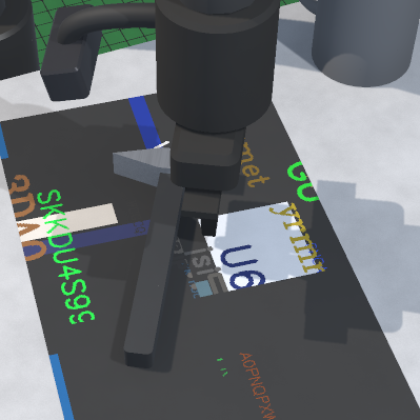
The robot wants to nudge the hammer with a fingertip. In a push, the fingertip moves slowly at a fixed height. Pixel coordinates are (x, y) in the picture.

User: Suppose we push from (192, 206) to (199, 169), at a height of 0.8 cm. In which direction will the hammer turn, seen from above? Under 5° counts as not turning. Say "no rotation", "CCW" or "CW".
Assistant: CCW
